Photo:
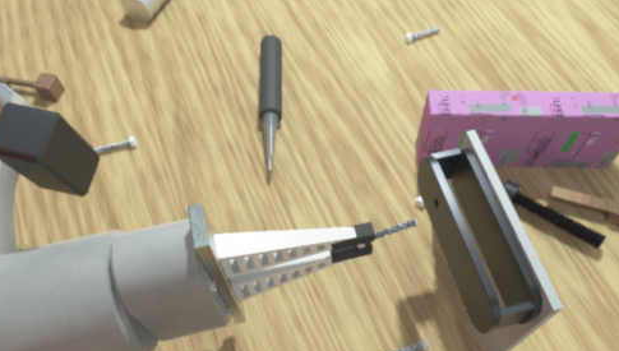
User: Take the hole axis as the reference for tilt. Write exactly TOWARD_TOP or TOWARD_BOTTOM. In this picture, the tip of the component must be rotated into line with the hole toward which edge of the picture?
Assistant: TOWARD_BOTTOM
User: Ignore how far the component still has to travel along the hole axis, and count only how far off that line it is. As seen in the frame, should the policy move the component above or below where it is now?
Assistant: Above
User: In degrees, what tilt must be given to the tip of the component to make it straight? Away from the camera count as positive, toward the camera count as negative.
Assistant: +9.2°
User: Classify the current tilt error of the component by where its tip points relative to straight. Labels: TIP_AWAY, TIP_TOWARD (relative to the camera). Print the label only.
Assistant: TIP_TOWARD
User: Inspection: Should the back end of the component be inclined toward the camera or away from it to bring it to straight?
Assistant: The back end should be inclined 9.2° toward the camera.
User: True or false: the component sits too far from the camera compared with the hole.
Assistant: False
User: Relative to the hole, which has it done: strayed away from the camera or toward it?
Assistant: toward
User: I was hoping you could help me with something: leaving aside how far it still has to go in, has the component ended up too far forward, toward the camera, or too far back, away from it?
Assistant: forward
